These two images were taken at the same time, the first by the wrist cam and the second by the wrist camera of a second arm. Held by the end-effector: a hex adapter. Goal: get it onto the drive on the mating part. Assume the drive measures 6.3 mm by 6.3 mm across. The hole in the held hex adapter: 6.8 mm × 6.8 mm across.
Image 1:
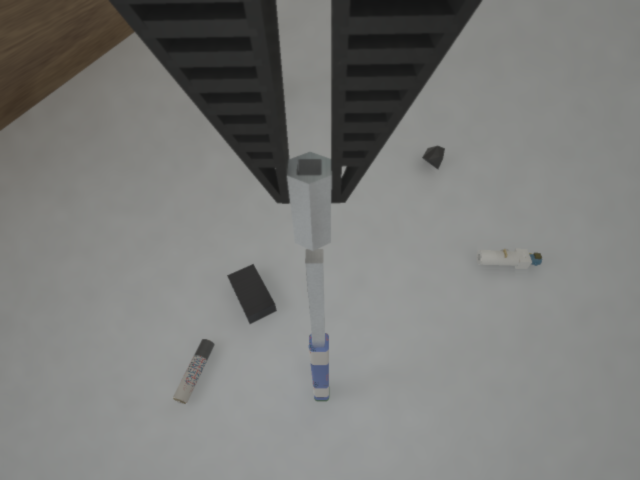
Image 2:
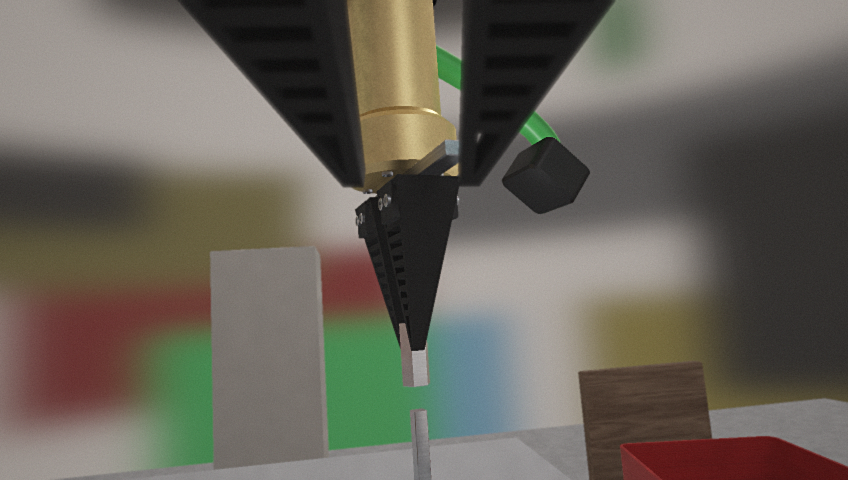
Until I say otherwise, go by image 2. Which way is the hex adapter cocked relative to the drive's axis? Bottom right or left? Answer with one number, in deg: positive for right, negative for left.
0
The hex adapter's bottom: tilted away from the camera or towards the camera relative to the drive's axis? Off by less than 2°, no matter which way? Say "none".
none
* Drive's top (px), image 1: (314, 256)
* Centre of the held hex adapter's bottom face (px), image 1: (313, 235)
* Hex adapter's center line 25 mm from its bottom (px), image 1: (310, 177)
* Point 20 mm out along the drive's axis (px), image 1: (312, 217)
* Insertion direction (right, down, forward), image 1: [0.02, 0.63, 0.78]
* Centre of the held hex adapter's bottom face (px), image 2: (416, 384)
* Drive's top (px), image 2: (418, 410)
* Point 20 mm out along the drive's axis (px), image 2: (415, 366)
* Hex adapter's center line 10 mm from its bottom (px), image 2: (415, 362)
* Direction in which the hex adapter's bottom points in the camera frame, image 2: [0.07, 0.99, -0.13]
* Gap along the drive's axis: 11 mm
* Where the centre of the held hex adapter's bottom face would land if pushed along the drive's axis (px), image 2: (418, 410)
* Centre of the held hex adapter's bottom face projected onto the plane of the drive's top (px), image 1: (314, 256)
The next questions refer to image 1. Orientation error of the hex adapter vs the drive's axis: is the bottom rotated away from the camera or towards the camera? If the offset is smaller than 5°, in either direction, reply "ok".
ok
